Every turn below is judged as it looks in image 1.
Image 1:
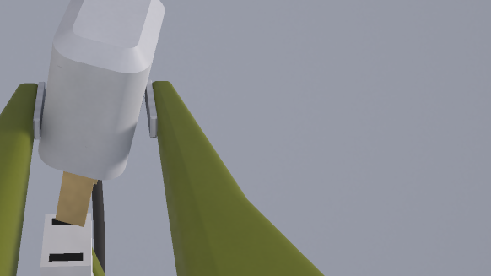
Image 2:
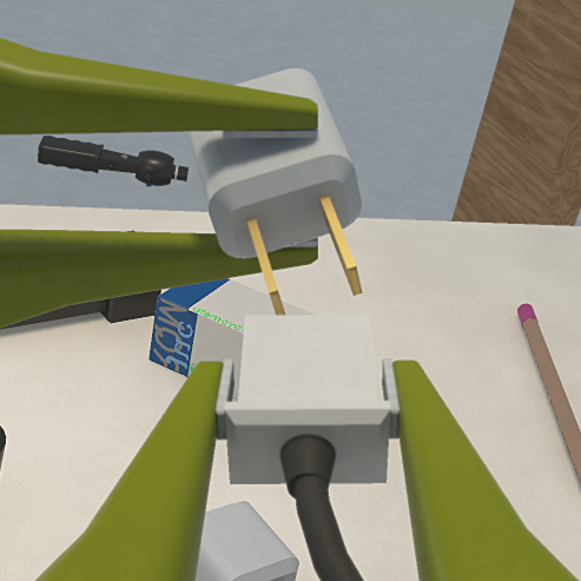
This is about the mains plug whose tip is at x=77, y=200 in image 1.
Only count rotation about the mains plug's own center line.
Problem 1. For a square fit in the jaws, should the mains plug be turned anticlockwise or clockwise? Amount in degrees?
Anticlockwise, 13°
